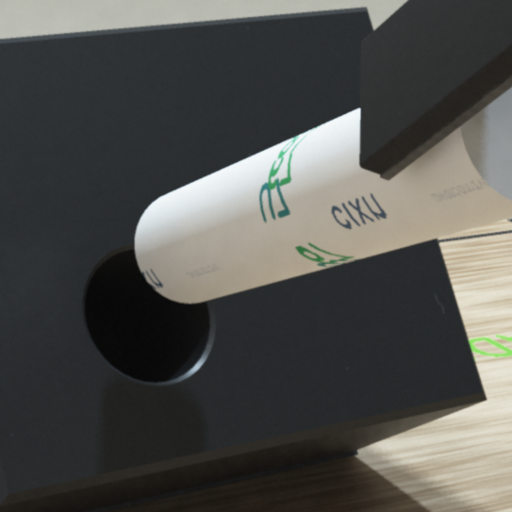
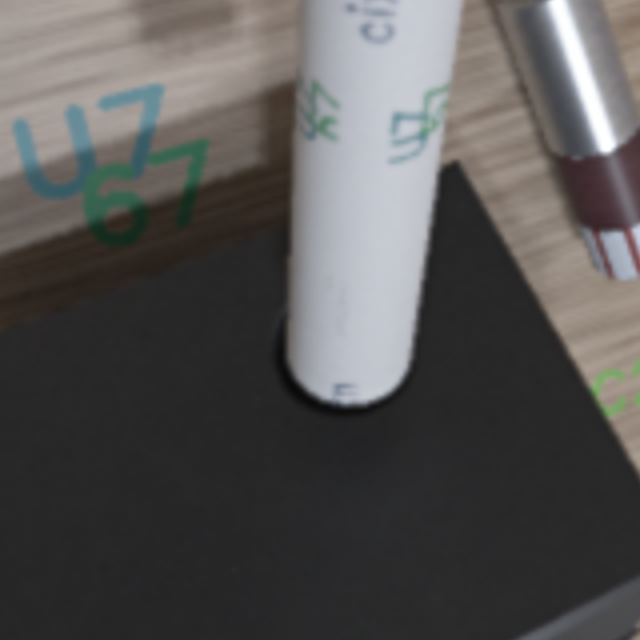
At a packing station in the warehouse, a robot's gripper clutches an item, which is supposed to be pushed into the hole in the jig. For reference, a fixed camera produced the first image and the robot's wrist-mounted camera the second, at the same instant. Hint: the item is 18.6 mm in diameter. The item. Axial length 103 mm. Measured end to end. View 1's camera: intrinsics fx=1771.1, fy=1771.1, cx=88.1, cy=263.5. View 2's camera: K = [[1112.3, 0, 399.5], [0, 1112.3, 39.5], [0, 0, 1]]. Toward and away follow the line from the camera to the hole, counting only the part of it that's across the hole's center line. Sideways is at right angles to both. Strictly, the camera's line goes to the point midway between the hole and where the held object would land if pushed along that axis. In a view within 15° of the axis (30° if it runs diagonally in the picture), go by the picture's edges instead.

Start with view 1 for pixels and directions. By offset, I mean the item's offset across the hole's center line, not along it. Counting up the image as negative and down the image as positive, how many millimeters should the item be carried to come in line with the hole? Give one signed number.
+6 mm

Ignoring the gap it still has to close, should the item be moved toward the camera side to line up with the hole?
Yes

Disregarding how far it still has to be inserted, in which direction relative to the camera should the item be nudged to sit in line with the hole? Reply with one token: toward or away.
toward

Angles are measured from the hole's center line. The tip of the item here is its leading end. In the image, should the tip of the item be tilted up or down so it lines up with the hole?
down

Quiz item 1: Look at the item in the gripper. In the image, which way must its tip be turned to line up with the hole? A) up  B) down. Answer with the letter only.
B

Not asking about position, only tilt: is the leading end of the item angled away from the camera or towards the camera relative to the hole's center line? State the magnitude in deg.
10 deg away
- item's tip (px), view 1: (188, 247)
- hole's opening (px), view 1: (150, 314)
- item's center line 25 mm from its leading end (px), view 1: (248, 225)
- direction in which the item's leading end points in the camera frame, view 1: [-0.31, 0.12, 0.94]
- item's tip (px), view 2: (349, 349)
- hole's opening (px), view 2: (344, 344)
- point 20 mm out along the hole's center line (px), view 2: (343, 289)
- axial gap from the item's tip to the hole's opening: 15 mm
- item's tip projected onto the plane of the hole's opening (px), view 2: (349, 386)
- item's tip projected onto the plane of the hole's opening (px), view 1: (150, 272)

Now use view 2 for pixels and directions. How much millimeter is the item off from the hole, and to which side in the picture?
1 mm to the right

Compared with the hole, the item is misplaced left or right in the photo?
Right
